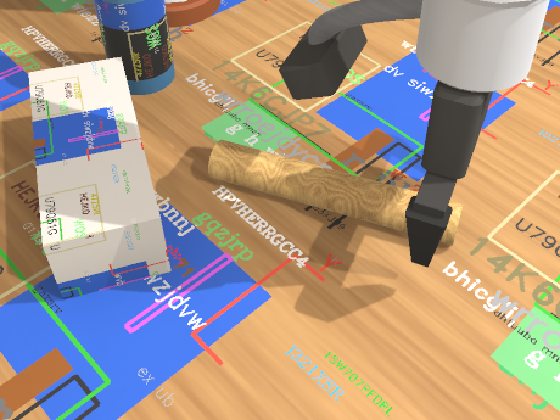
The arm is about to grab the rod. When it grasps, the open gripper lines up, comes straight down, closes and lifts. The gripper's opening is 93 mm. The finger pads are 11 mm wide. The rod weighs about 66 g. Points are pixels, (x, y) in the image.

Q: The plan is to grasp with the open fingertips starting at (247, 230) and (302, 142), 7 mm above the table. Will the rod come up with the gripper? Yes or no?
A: Yes
